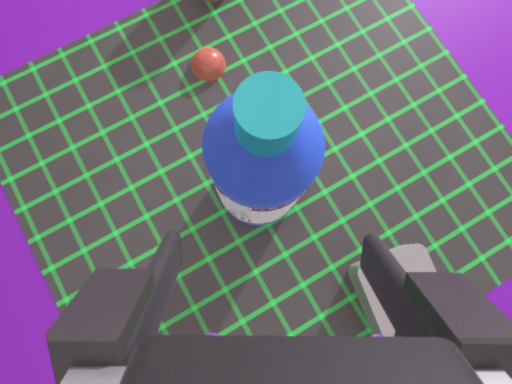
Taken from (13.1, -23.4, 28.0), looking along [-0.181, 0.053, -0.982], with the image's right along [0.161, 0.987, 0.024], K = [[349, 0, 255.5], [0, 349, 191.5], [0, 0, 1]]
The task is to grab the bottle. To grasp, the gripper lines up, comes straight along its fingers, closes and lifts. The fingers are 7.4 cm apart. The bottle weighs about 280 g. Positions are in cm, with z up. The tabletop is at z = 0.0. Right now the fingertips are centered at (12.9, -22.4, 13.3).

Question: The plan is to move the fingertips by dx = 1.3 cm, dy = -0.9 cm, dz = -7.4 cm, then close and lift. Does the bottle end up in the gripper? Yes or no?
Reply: No

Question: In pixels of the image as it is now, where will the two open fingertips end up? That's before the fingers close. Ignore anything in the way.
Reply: (191, 275) and (312, 277)

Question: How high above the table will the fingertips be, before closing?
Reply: 6.0 cm
